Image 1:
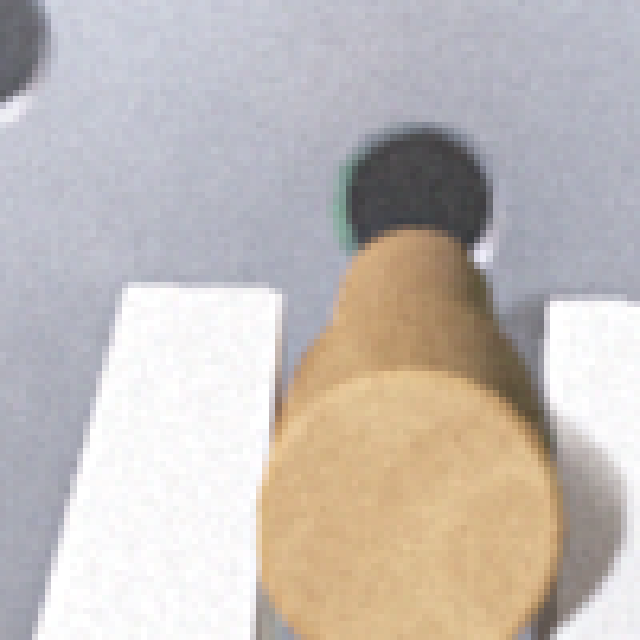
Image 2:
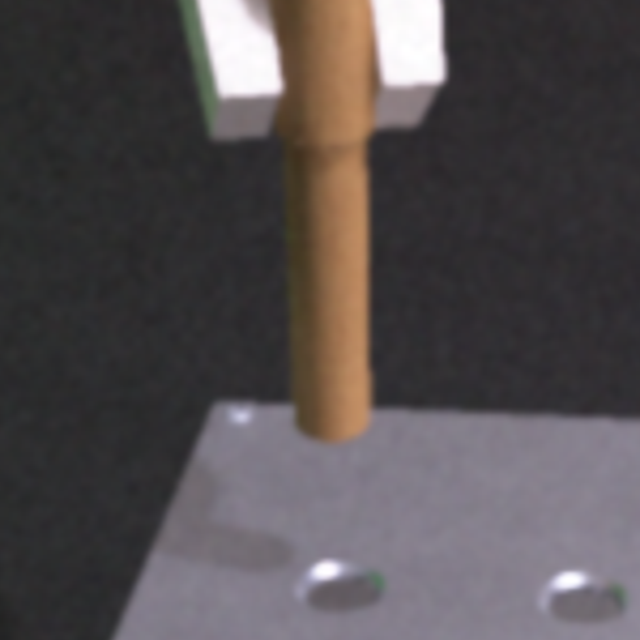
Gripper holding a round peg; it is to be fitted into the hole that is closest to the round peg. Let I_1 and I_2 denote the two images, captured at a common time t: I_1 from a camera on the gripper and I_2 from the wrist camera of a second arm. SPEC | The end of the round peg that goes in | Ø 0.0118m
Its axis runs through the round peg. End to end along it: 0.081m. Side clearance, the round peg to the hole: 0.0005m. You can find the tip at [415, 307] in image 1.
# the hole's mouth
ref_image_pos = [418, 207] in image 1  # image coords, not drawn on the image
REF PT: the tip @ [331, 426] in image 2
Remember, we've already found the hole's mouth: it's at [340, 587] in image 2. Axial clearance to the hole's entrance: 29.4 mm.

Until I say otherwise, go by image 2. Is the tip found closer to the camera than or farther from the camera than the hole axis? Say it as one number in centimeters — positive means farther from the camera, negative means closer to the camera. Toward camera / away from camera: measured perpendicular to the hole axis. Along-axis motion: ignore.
0.18

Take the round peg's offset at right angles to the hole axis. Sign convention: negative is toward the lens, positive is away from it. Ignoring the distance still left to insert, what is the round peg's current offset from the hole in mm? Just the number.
1.8

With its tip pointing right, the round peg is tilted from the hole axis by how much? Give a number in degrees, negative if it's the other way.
-1

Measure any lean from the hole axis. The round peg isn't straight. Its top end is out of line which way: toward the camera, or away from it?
toward

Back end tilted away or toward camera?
toward
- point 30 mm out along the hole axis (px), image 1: [415, 285]
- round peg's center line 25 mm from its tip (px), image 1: [414, 354]
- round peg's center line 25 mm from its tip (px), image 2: [328, 288]
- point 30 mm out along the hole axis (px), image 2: [333, 428]
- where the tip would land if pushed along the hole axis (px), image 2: [338, 581]
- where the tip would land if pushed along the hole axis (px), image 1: [418, 228]
